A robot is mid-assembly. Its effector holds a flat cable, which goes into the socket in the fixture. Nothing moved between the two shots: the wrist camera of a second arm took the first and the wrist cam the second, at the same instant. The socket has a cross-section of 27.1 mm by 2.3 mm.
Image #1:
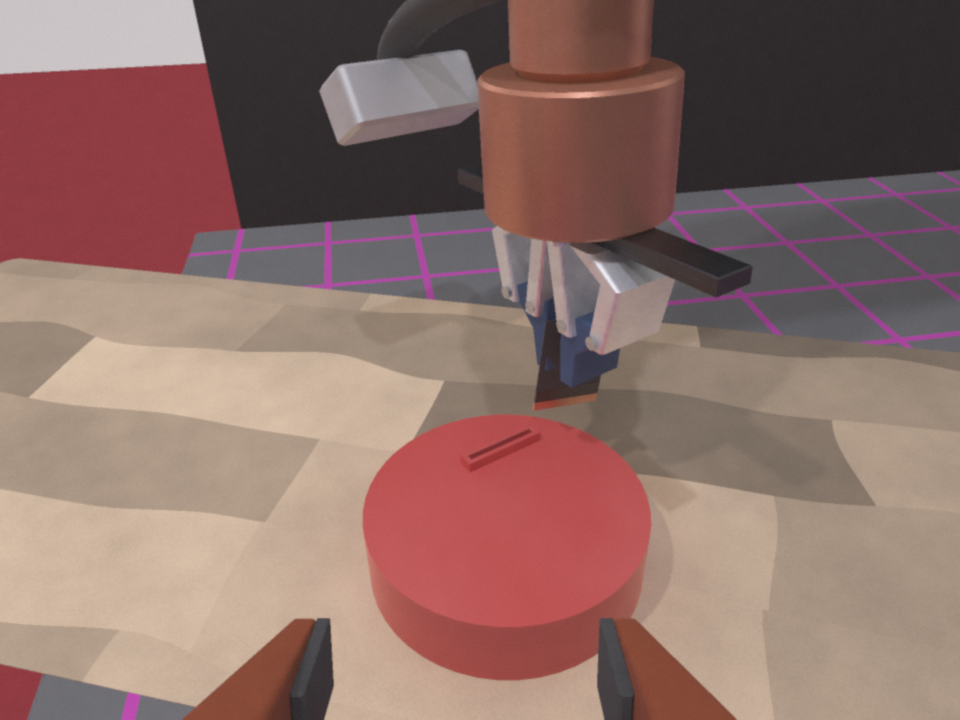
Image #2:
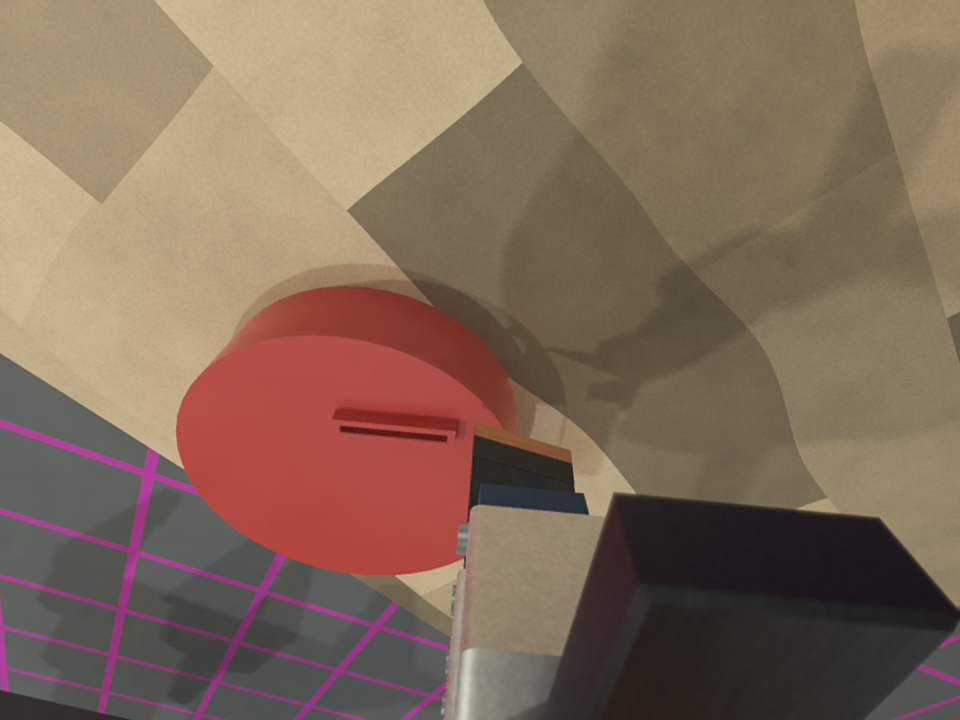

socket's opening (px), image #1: (501, 443)
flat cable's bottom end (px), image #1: (564, 404)
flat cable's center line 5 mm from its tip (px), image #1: (566, 395)
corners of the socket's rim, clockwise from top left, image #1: (467, 455), (529, 427), (532, 431), (471, 458)
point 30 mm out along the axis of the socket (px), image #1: (500, 376)
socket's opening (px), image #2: (393, 434)
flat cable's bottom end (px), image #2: (523, 437)
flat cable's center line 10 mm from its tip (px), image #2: (524, 471)
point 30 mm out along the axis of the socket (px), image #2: (364, 537)
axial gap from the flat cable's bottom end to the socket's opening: 1 mm
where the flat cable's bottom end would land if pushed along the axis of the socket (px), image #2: (523, 435)
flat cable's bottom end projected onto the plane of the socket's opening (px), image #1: (564, 406)

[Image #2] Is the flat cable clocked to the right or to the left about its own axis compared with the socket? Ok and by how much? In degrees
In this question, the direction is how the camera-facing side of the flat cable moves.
17.0° right

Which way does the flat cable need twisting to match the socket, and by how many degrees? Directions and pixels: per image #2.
Counterclockwise, 17.0°

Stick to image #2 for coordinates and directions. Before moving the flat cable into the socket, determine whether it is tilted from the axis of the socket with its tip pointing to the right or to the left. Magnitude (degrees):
0.5° left

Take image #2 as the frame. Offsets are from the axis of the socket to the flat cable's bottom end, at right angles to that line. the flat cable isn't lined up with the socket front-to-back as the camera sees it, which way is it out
forward, toward the camera

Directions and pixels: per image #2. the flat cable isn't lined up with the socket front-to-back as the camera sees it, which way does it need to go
back, away from the camera

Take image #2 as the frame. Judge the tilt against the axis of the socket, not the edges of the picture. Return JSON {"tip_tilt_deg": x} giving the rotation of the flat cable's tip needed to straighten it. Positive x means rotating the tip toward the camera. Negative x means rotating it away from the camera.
{"tip_tilt_deg": -7.4}

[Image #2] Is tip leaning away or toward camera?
toward

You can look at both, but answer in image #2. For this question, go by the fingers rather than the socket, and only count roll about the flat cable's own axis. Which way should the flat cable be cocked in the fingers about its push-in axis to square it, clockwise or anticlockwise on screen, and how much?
anticlockwise, 17.0°

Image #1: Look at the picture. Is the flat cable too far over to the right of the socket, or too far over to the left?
right

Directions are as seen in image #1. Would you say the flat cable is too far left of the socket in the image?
No
